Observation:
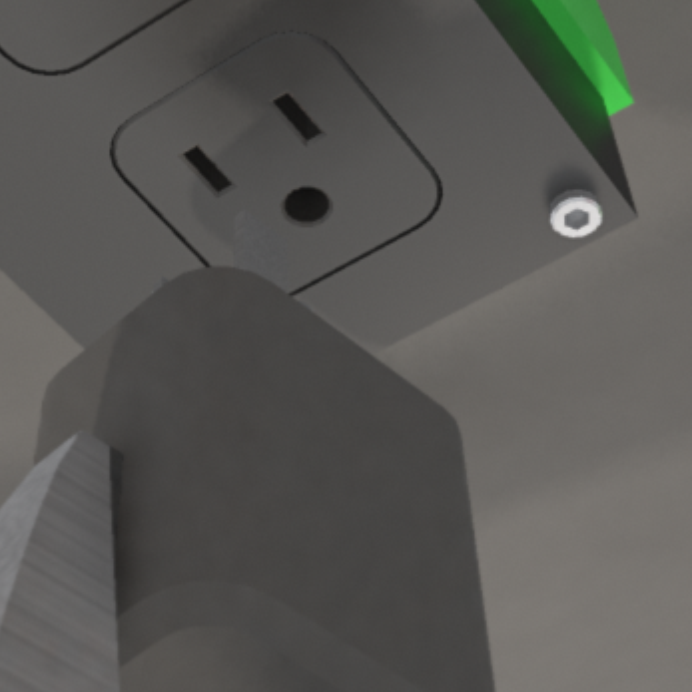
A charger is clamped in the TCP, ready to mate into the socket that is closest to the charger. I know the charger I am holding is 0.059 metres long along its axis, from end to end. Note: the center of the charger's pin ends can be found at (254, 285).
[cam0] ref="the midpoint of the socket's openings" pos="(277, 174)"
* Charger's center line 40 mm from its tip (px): (253, 581)
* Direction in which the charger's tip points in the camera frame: [0.00, -0.58, 0.82]
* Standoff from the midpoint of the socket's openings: 17 mm
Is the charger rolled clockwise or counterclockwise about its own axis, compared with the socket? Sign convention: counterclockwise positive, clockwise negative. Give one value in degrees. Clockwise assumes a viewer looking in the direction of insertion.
11
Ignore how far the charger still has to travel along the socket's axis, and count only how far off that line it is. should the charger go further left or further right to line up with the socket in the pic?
further right
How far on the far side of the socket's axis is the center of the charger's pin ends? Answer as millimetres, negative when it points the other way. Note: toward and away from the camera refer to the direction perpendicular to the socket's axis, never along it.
2
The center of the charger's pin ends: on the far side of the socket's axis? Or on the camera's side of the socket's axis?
Far side
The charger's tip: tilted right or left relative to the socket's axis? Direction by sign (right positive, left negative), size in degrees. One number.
0
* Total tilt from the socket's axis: 0°
